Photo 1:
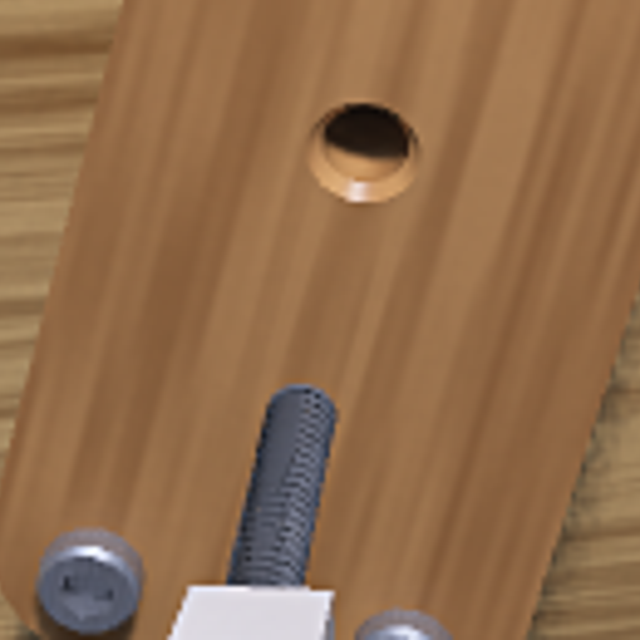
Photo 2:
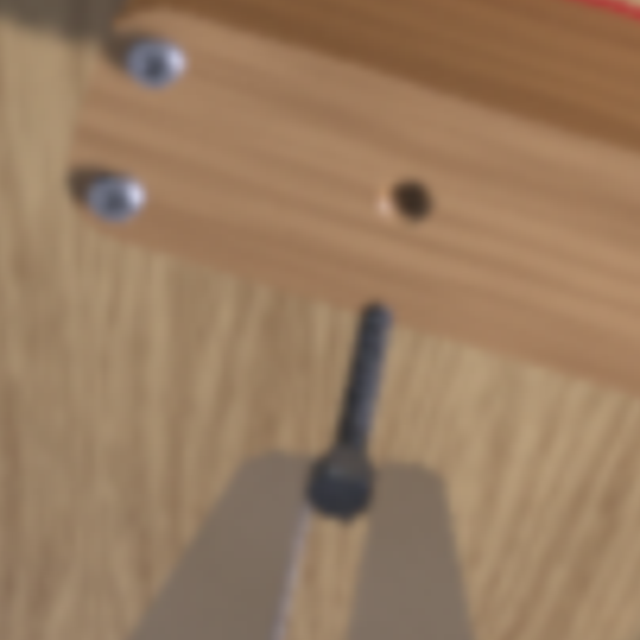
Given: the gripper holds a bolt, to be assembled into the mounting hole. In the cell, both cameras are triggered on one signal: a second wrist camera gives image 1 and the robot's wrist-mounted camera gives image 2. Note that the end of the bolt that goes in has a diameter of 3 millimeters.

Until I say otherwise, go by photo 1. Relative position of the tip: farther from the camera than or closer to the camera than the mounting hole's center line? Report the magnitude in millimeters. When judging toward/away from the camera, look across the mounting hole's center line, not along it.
farther, 0.8 mm
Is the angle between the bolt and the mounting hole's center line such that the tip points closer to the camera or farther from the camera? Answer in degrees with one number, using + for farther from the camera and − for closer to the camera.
-1
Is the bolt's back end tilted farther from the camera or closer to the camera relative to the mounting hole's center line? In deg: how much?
farther, 1°
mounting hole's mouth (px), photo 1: (363, 152)
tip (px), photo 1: (302, 410)
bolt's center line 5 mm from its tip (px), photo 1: (283, 496)
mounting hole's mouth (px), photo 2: (406, 201)
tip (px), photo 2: (376, 315)
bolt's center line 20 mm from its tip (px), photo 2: (339, 497)
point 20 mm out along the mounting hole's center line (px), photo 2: (381, 343)
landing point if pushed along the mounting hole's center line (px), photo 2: (398, 197)
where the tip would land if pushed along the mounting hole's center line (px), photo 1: (356, 166)
